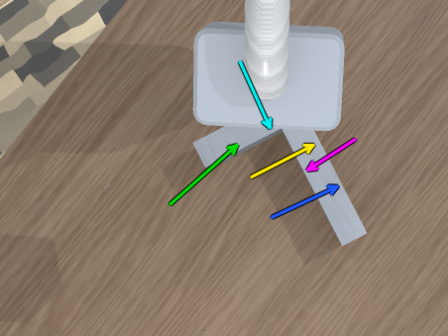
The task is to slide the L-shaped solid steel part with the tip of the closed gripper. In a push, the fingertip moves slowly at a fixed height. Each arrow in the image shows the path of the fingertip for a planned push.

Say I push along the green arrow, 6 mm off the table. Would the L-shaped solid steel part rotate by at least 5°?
Yes
